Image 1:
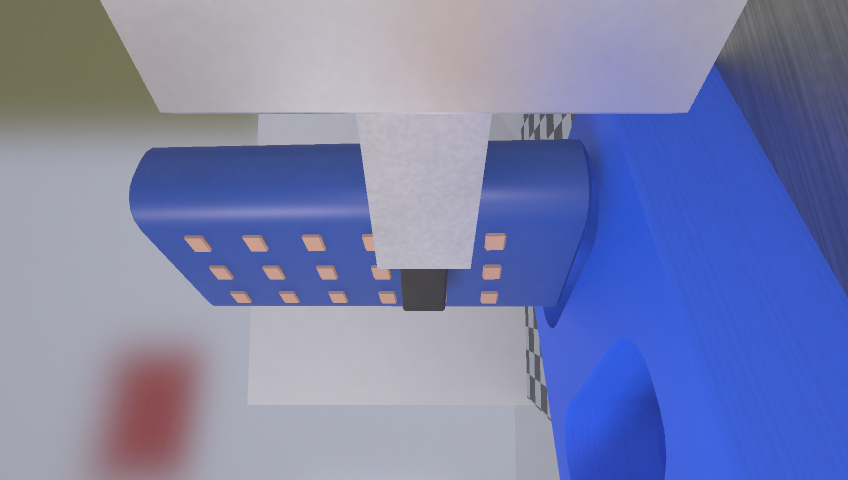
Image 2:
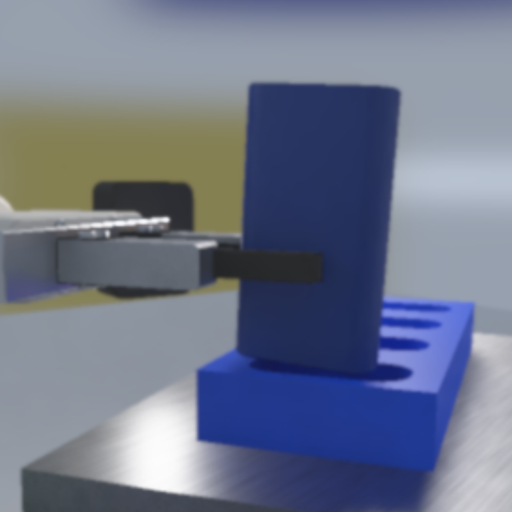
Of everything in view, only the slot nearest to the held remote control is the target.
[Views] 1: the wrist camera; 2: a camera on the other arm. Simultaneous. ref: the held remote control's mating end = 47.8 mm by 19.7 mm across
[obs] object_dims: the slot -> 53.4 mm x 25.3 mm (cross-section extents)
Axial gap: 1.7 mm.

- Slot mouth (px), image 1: [563, 246]
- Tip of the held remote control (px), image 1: [566, 232]
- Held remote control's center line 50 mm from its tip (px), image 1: [346, 233]
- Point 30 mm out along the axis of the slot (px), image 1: [438, 246]
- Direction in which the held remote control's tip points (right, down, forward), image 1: [1.00, -0.01, -0.07]
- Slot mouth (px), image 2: [329, 367]
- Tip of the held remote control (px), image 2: [305, 358]
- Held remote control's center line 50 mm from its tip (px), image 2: [315, 207]
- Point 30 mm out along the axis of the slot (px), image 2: [331, 275]
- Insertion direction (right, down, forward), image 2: [-0.01, 0.99, 0.13]
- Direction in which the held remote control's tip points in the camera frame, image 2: [-0.06, 0.98, 0.18]
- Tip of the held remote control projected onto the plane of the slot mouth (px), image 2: [305, 363]
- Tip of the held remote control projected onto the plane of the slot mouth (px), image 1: [573, 232]

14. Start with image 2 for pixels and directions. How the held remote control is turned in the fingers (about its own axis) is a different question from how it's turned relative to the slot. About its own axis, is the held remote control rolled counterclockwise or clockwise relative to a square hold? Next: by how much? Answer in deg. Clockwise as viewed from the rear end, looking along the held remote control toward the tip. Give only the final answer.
Clockwise, 3 degrees

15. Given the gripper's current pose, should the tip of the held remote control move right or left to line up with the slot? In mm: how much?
Right, 8 mm

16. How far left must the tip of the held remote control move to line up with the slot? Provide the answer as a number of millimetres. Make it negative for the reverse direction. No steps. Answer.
-8

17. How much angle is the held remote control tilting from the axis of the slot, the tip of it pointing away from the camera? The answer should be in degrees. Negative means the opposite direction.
+3

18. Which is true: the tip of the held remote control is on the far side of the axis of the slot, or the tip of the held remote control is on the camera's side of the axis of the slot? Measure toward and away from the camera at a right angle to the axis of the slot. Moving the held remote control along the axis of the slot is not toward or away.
Far side

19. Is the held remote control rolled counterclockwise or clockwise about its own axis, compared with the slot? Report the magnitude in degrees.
Clockwise, 3 degrees

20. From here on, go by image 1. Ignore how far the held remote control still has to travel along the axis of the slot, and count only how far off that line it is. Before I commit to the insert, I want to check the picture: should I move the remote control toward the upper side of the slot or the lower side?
Move it toward the lower side in the picture.
